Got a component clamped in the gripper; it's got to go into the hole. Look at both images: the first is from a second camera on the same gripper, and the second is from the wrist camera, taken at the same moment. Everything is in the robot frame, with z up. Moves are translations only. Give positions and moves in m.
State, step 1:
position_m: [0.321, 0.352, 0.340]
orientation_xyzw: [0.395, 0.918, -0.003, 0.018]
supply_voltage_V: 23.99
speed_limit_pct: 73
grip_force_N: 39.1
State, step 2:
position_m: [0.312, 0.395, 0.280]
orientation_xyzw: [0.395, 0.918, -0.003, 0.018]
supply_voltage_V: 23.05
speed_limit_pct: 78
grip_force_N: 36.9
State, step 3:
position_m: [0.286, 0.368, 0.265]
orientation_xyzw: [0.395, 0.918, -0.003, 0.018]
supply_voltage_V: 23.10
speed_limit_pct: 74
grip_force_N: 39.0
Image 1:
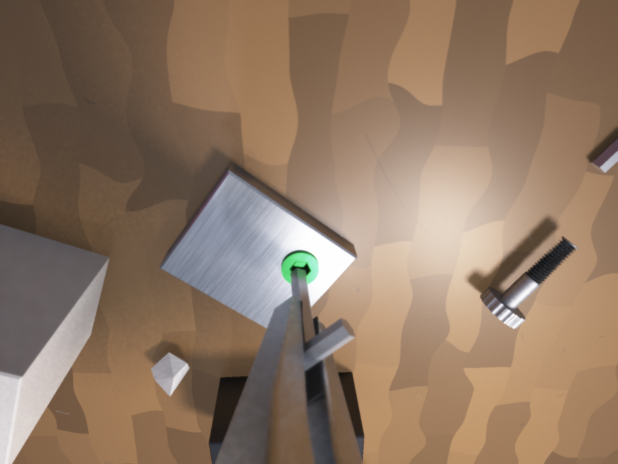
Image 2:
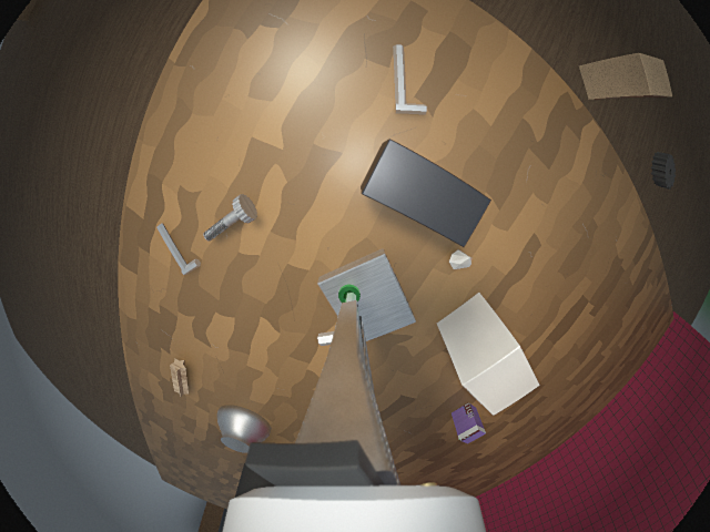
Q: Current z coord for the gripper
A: 0.265
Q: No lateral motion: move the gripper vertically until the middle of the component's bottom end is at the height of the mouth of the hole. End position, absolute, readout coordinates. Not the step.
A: [0.286, 0.368, 0.263]
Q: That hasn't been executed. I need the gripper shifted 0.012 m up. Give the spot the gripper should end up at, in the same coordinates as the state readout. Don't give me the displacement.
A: [0.286, 0.368, 0.277]
